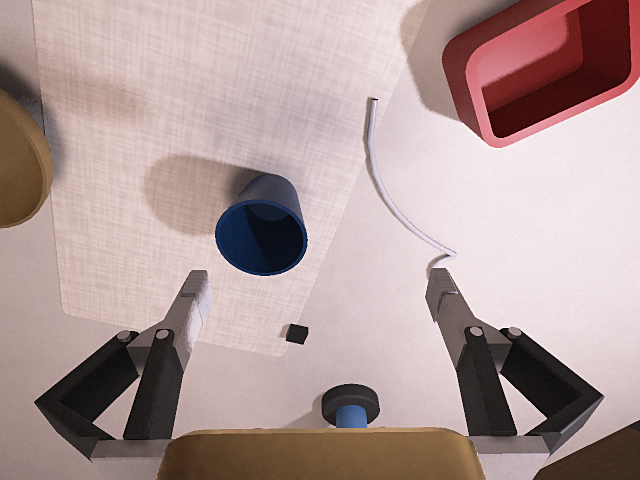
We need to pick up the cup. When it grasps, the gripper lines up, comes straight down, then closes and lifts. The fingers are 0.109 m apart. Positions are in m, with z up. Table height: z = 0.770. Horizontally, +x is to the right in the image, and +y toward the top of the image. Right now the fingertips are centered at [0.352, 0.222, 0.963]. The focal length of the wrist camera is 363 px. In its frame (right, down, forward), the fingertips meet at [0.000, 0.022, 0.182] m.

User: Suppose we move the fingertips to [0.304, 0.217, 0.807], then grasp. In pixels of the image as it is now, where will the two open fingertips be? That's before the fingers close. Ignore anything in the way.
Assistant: [199, 169] and [325, 168]

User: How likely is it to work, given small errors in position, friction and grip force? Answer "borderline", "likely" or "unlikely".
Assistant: unlikely
